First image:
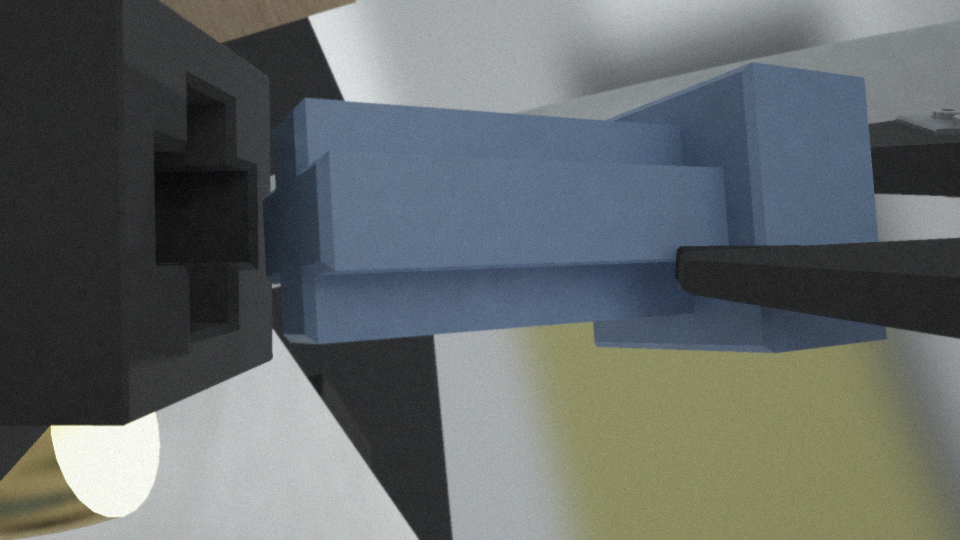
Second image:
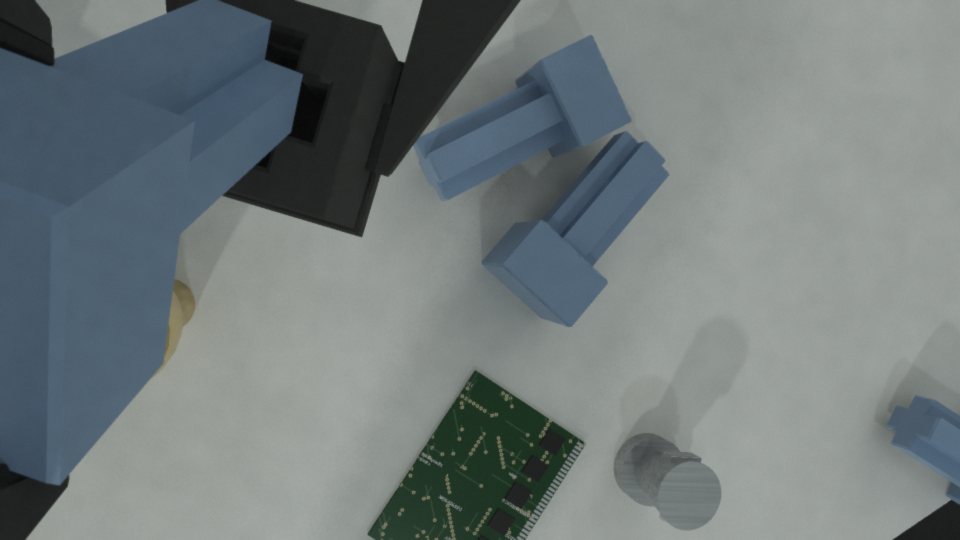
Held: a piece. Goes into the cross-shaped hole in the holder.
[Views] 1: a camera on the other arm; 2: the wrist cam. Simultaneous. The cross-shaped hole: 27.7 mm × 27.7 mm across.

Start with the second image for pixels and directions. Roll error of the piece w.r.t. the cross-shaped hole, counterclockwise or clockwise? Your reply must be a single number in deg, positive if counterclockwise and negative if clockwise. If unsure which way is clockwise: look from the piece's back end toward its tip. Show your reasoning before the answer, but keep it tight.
Across its tip, its midline runs from (169, 53) to (293, 99)
Matched to the cross-shaped hole, that would run from (169, 58) to (294, 94)
So it's rolled about 5° clockwise
Final answer: -5
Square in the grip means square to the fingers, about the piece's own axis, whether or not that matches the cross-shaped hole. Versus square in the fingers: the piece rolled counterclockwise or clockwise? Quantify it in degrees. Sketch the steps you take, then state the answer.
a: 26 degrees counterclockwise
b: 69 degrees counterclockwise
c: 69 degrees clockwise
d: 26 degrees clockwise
Across its tip, its midline runs from (169, 53) to (293, 99)
Square in the fingers, that would run from (173, 82) to (292, 70)
So it's rolled about 26° clockwise
Final answer: d
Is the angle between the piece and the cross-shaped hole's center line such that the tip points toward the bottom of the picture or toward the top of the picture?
Up
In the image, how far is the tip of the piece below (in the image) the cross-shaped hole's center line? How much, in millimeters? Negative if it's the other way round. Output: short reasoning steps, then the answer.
Tip at (231, 76), cross-shaped hole at (255, 93)
Gap along the axis ≈ 8.9 mm
Pushed straight in, it lands at (247, 88)
Its miss has a component of 5.8 px toward the top of the picture
Scale that way ≈ 4.89 px/mm
Offset = 5.8 / 4.89 = 1.2 mm
Final answer: -1.2
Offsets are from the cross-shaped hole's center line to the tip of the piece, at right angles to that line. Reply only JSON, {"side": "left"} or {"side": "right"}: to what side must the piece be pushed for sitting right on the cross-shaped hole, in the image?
{"side": "right"}
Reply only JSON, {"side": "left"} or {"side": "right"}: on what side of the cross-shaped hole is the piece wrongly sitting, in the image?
{"side": "left"}
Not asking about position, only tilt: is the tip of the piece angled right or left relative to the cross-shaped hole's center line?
Right
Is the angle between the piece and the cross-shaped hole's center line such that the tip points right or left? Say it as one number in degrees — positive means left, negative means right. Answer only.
-8
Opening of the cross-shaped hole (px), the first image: (214, 211)
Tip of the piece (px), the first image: (287, 226)
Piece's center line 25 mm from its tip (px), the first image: (476, 225)
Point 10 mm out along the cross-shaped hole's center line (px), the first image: (298, 210)
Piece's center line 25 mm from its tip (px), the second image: (165, 119)
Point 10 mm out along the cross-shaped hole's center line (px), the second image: (238, 81)
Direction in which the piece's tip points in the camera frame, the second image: [0.16, -0.50, 0.85]
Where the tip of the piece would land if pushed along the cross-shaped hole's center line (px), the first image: (212, 227)
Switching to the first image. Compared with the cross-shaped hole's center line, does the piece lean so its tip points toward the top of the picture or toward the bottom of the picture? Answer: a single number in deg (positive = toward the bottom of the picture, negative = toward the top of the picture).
0
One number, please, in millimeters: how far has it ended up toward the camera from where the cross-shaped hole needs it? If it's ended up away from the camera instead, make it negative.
+0.8 mm
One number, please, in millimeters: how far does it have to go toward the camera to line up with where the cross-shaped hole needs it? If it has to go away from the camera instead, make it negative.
-0.8 mm
